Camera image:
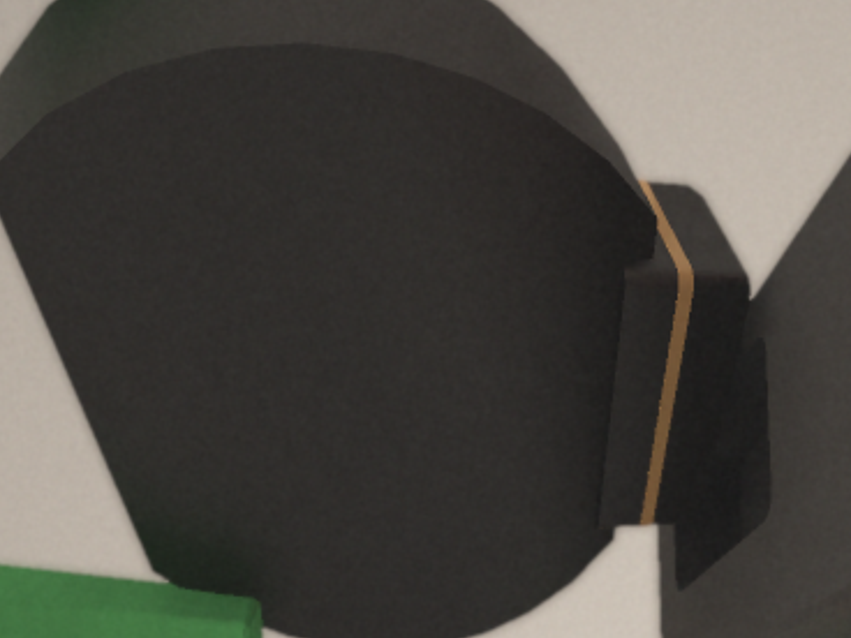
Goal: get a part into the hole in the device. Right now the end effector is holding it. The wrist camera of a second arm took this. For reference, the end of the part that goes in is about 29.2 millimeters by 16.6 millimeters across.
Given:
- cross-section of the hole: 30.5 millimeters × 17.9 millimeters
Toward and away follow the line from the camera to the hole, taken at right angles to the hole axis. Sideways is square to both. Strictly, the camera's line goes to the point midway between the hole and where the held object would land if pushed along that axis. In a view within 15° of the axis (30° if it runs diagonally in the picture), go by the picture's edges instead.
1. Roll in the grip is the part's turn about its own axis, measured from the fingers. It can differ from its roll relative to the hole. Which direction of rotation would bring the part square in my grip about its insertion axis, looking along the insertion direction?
Counterclockwise
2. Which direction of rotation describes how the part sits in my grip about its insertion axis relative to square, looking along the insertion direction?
Clockwise
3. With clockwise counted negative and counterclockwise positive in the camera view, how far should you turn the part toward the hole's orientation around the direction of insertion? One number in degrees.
-29°
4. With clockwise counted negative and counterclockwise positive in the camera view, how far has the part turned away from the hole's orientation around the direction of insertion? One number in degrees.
+29°
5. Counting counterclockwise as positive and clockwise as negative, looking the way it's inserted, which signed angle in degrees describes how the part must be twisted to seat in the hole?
-29°
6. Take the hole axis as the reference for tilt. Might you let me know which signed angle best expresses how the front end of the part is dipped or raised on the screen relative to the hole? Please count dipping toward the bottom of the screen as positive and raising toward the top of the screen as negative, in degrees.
-8°
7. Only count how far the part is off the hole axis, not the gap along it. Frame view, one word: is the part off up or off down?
up
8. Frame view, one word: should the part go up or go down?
down
